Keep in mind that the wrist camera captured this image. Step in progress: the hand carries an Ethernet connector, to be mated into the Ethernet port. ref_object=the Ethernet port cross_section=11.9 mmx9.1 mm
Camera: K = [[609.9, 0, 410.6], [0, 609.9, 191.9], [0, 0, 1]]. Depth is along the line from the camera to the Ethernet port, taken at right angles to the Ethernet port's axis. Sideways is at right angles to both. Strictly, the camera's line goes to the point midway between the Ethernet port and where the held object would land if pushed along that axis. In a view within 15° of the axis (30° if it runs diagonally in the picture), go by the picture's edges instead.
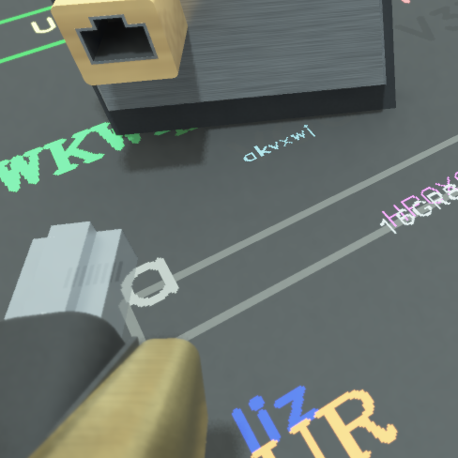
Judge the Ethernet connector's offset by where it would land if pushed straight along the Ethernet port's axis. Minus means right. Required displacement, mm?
5 mm
